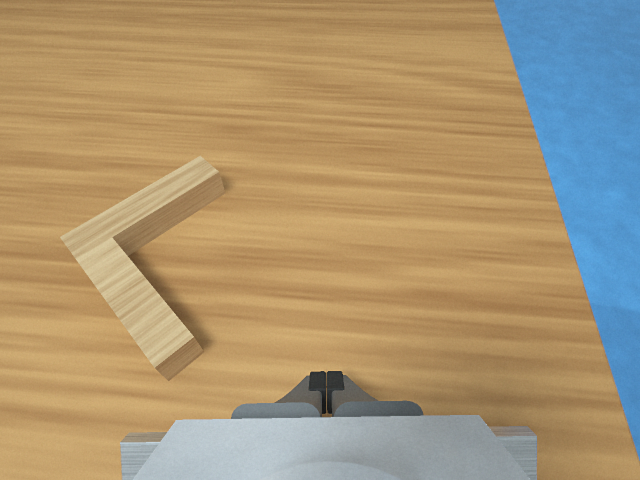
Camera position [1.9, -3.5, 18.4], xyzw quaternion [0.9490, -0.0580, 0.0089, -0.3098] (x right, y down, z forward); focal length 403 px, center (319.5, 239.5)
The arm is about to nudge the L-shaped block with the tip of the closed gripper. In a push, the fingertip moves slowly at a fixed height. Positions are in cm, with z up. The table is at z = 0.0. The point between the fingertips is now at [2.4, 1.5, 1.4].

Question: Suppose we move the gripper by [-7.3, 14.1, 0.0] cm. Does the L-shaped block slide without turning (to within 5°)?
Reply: No

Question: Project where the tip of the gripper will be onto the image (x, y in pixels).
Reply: [179, 163]

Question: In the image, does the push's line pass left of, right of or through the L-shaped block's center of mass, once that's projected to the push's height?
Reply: Right of it
